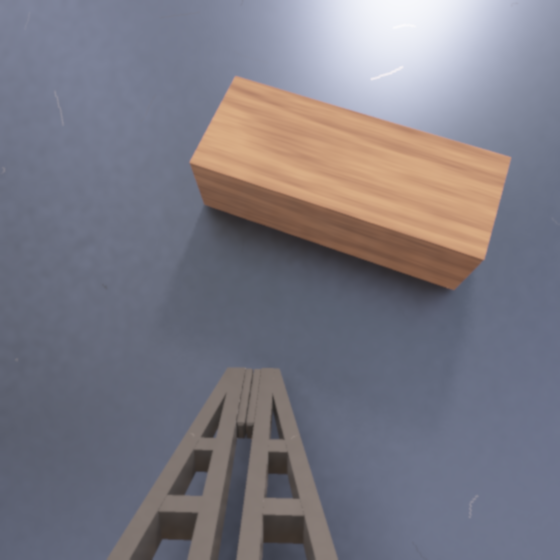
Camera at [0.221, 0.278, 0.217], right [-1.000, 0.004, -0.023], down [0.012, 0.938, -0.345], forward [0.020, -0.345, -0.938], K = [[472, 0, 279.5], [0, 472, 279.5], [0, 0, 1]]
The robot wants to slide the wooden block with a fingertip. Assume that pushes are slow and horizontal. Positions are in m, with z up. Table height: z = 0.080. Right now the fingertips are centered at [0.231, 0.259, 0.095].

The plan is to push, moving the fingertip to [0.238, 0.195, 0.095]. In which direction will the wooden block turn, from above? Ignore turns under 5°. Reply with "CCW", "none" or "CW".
CW
